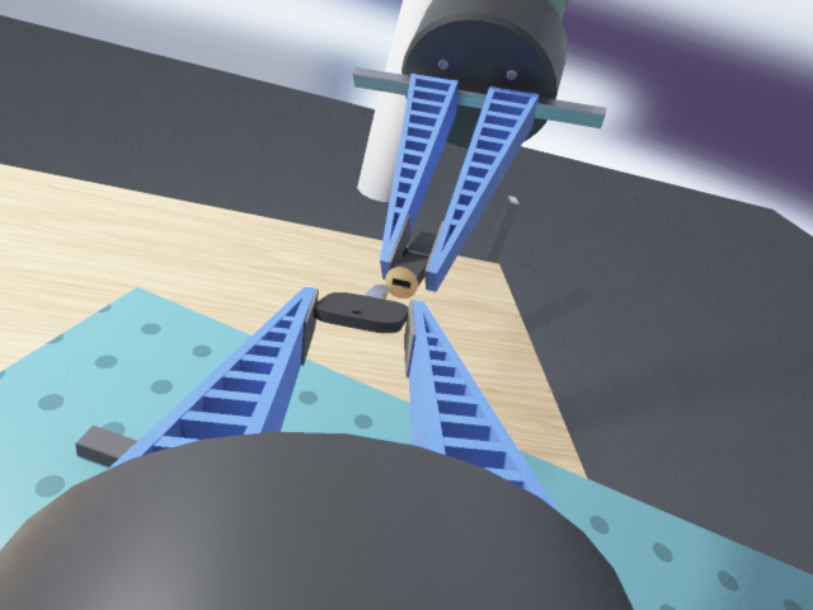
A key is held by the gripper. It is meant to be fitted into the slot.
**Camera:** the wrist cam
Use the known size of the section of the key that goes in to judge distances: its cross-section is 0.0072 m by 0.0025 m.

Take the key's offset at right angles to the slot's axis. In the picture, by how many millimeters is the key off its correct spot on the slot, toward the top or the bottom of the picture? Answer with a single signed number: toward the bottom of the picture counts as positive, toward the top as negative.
+2.6 mm
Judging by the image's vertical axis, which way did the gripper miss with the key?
Down
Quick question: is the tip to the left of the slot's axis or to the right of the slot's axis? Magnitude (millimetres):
Left, 6.7 mm
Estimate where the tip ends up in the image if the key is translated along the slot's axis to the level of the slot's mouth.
[384, 287]
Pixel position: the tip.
[384, 288]
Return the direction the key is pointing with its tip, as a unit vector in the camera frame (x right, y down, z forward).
[0.14, -0.23, 0.96]
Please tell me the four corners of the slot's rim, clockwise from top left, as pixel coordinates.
[392, 277], [411, 282], [410, 288], [391, 284]
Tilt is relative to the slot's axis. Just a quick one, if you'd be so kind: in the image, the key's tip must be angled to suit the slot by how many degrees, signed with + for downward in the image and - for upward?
-10°
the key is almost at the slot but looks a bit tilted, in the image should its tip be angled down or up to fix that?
its tip should be angled up.
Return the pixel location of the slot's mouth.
[401, 283]
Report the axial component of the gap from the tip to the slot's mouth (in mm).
0.5 mm
